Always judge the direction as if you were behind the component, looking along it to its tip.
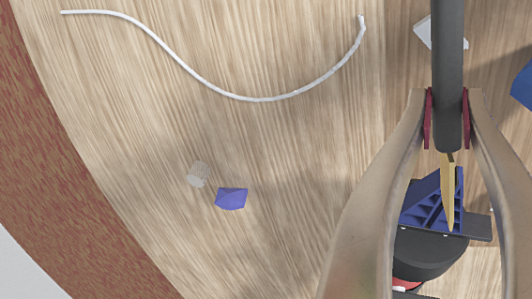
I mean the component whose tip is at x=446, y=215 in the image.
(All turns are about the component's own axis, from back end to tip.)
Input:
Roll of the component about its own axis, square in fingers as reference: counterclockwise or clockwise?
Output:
Counterclockwise
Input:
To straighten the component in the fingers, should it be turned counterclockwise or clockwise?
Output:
Clockwise
